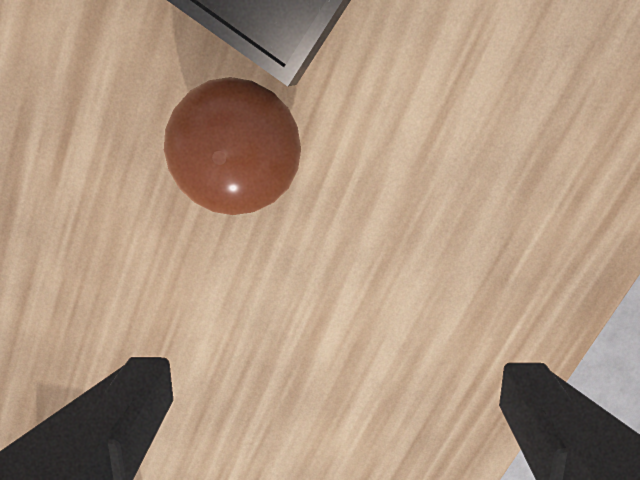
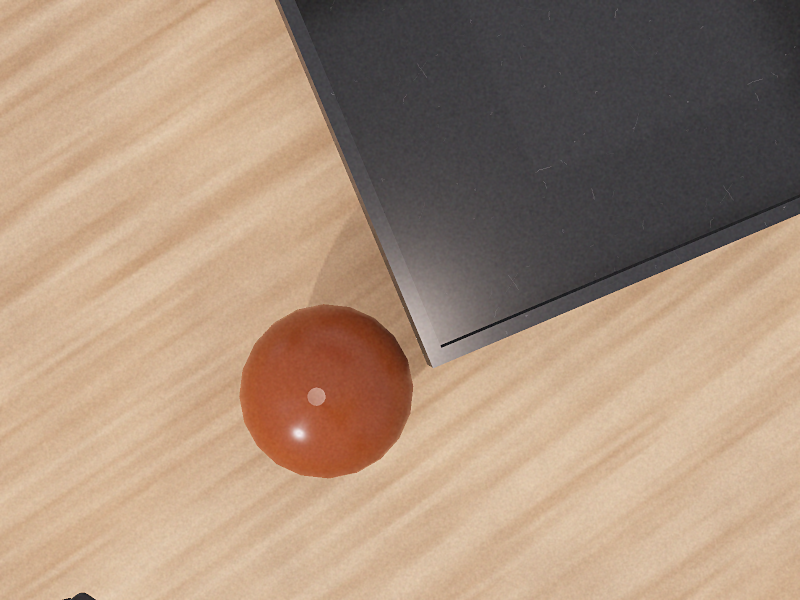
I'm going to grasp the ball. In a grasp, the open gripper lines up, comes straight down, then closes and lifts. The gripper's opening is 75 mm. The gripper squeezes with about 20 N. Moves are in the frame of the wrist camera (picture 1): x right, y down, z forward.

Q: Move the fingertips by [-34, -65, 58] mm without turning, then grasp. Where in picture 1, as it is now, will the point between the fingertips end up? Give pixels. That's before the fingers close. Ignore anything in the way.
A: [230, 143]

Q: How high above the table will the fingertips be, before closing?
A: 29 mm

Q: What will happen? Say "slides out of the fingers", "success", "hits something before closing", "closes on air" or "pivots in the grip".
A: success
